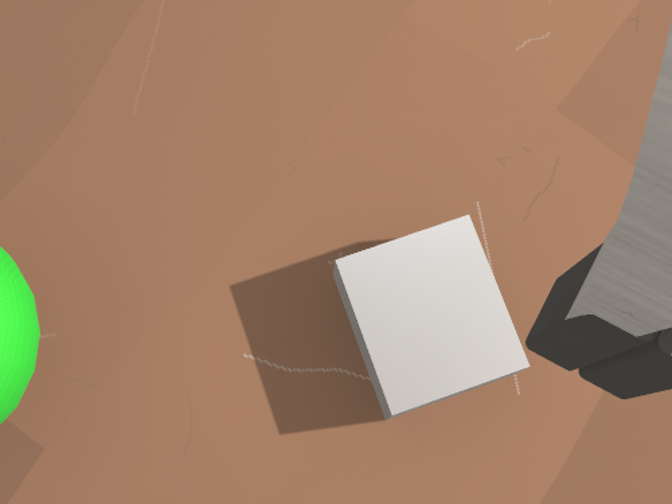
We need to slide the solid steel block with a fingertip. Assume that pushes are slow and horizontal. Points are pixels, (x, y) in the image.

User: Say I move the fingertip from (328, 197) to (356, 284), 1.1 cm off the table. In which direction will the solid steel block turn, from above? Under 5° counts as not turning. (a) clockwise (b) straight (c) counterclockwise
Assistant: c
